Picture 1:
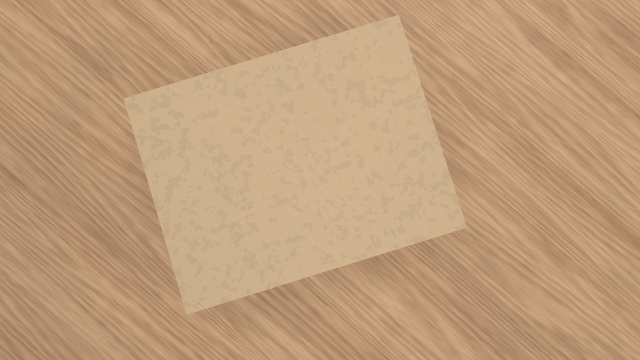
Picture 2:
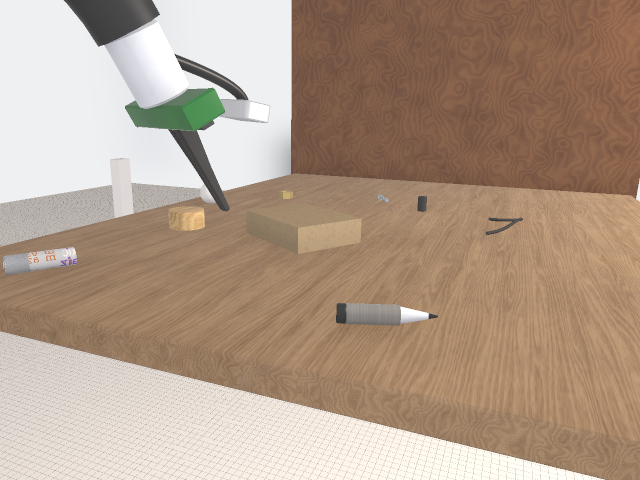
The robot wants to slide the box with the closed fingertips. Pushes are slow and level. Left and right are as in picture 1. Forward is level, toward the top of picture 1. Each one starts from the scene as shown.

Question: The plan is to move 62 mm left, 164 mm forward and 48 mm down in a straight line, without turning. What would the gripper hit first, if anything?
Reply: The box

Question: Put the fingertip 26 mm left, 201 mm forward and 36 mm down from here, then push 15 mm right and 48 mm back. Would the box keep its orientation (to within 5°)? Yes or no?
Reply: No

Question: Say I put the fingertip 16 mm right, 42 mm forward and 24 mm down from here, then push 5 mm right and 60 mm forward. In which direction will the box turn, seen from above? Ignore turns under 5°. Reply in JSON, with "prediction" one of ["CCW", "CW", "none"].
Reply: {"prediction": "CCW"}

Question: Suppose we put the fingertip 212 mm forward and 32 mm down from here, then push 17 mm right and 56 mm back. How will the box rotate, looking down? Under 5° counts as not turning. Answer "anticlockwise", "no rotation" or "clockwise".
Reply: clockwise

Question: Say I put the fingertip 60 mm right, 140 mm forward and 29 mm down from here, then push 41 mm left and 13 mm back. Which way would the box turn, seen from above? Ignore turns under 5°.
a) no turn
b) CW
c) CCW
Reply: a

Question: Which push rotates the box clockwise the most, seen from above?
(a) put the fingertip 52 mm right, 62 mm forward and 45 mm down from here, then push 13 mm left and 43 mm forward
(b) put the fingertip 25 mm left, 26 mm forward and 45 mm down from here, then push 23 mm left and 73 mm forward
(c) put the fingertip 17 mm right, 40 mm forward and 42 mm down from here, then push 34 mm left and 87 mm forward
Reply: (b)

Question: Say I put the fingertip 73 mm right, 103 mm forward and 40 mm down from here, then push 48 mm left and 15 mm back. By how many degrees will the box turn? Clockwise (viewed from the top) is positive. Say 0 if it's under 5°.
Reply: 13

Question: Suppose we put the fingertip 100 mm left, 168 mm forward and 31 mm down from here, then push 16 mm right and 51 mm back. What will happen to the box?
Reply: It slides, and turns counterclockwise by about 20° (seen from above).

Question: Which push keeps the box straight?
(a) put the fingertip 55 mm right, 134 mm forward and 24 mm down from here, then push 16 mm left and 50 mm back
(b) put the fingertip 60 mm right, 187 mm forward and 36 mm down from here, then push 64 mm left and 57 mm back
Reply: (b)
